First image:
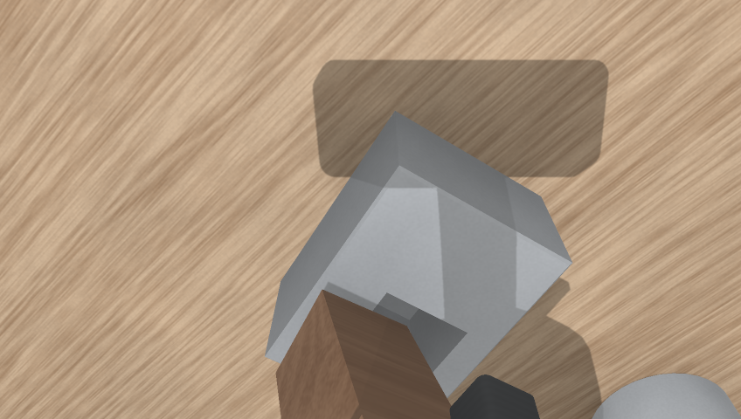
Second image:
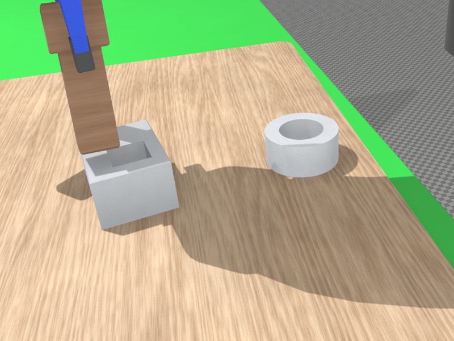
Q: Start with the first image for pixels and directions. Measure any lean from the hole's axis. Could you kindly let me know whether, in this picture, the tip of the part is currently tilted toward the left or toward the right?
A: The tip is tilted toward the left.
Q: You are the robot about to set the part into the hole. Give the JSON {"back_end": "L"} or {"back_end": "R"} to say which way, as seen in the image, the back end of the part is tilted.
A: {"back_end": "R"}
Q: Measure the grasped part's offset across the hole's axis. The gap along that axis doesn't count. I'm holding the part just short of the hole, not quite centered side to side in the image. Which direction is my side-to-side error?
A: Leftward.
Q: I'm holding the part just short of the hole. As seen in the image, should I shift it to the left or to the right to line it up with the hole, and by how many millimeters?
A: To the right, 14.0 mm
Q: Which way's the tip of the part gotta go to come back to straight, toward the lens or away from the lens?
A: Toward
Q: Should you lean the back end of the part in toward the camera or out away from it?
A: away
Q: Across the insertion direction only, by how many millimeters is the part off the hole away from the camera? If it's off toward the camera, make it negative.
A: -7.0 mm
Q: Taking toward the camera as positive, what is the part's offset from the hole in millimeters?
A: 7.0 mm
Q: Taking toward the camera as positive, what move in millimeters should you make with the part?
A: -7.0 mm
